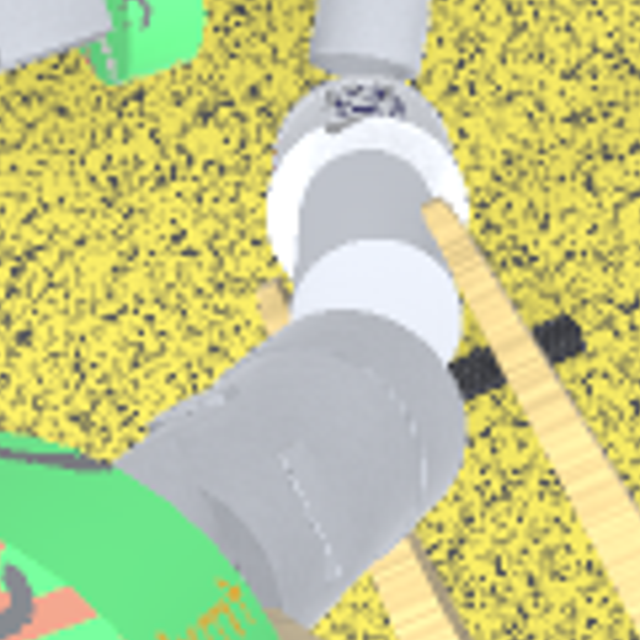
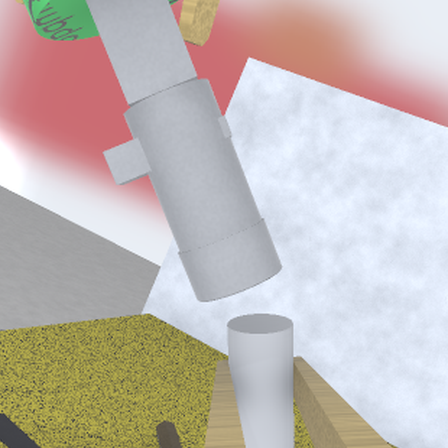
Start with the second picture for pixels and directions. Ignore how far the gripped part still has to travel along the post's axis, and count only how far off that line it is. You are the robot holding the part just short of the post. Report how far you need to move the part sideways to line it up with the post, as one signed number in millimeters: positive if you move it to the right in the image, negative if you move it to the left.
+4 mm

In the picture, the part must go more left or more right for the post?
More right

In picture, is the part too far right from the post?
No

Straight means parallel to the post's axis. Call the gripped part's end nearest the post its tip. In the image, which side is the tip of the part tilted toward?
Right

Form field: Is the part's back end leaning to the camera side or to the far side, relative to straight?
The back end leans 4° to the far side.

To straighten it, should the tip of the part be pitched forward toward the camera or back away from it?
The tip should be pitched back away from the camera.

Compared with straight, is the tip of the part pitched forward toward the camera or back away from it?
The tip is pitched forward toward the camera.

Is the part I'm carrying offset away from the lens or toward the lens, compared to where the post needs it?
It's offset toward the lens.
